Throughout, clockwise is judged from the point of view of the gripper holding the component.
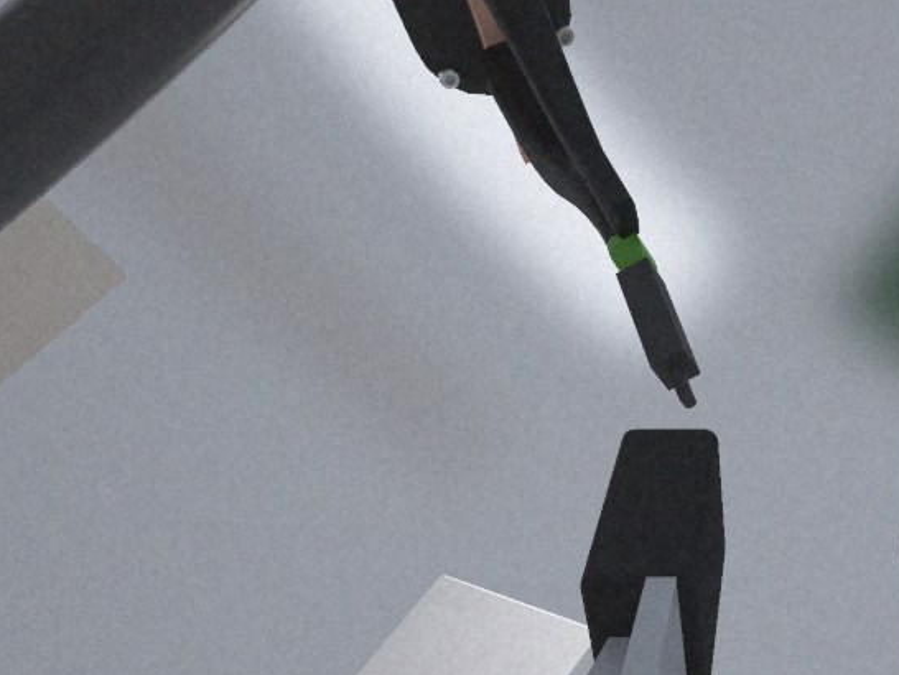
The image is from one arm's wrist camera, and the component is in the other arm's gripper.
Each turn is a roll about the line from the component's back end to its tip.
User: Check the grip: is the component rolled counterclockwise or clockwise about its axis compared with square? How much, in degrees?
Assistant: clockwise, 16°
